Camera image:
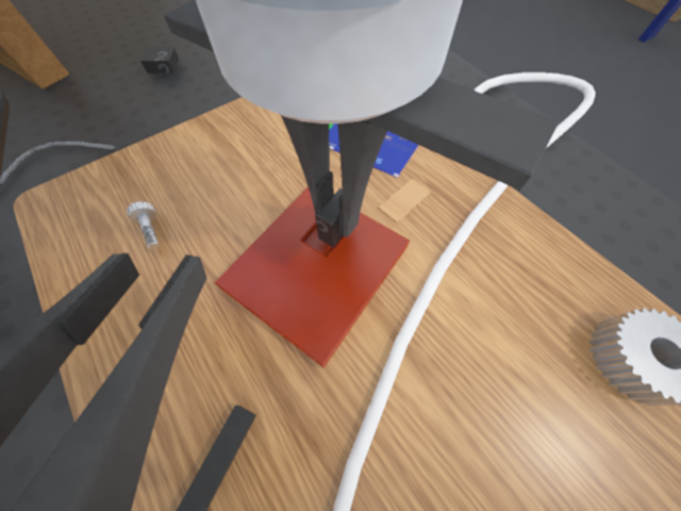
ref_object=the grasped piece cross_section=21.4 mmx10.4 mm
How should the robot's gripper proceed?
Move the grasped piece 5 mm left. Then guide it straight in.

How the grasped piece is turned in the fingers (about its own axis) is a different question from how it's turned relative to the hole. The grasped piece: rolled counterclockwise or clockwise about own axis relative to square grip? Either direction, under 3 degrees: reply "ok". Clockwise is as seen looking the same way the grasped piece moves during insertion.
ok

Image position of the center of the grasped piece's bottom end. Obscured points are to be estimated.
(336, 230)

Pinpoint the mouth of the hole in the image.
(328, 230)

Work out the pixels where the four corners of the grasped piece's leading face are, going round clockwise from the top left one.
(340, 215), (352, 222), (332, 246), (320, 239)

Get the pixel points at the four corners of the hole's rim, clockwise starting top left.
(331, 206), (354, 220), (326, 255), (301, 239)

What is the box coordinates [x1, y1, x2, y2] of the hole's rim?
[301, 206, 354, 255]

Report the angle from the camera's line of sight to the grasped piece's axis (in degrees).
32

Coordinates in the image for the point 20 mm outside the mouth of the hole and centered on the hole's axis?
(327, 209)

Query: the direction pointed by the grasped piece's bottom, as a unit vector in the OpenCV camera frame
[0.01, 0.46, 0.89]

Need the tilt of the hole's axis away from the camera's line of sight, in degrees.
33

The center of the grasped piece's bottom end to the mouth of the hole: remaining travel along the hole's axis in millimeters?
1 mm

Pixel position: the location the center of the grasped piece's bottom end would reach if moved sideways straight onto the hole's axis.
(328, 228)

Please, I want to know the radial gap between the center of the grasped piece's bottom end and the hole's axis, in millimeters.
5
